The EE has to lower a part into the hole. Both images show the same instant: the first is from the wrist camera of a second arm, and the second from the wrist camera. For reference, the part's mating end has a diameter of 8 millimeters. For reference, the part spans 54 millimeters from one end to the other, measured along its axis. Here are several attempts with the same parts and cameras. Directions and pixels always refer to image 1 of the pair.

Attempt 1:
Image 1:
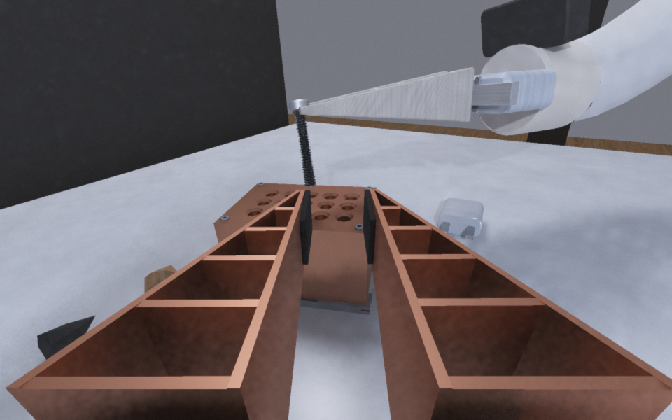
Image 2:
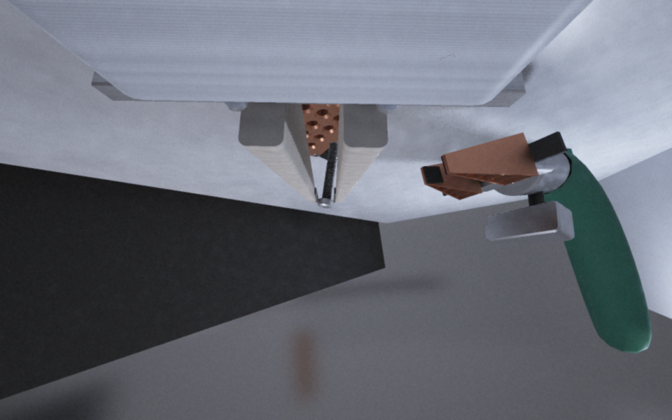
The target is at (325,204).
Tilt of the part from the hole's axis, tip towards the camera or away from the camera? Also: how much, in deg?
13 deg towards
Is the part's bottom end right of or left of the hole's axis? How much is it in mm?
9.5 mm left

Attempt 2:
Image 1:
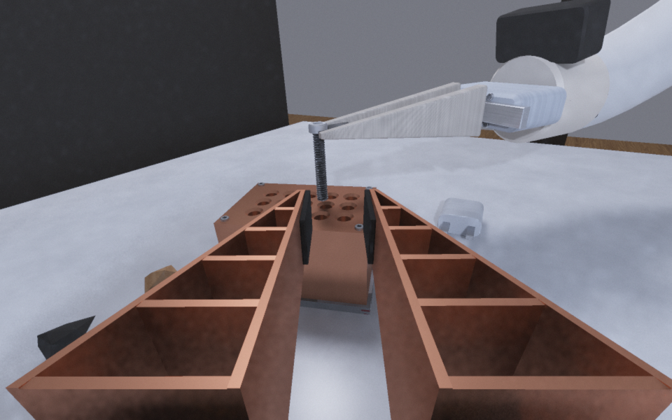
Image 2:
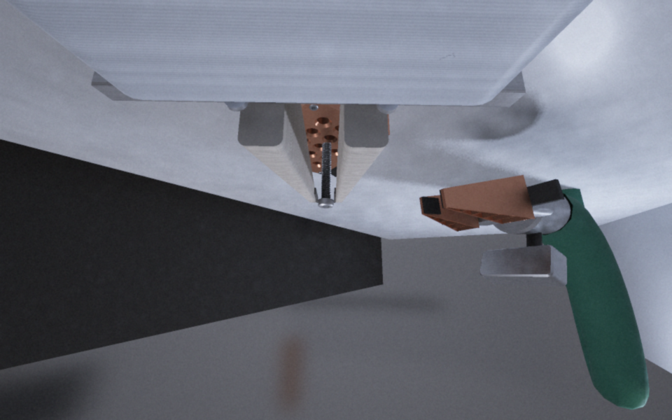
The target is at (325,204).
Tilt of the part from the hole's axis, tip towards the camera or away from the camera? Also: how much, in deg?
0 deg
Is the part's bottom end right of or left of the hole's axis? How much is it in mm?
2.1 mm left

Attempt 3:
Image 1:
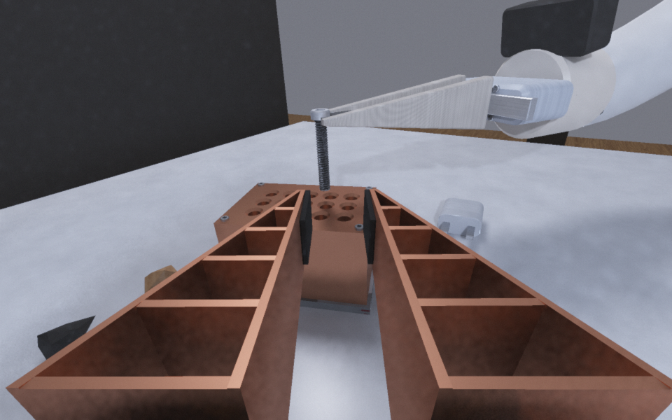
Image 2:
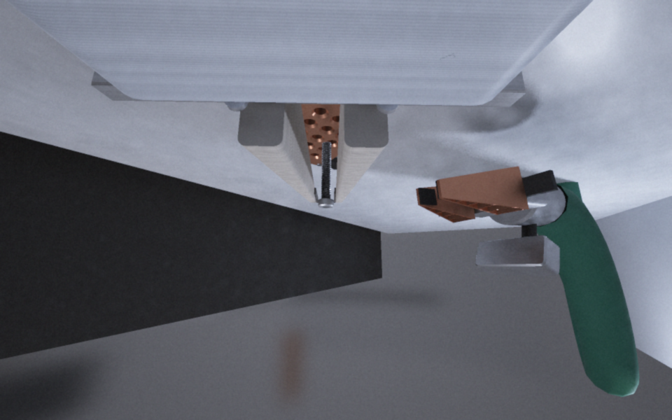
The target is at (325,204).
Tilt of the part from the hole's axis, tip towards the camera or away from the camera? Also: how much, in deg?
0 deg
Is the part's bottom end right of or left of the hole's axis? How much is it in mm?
0.0 mm
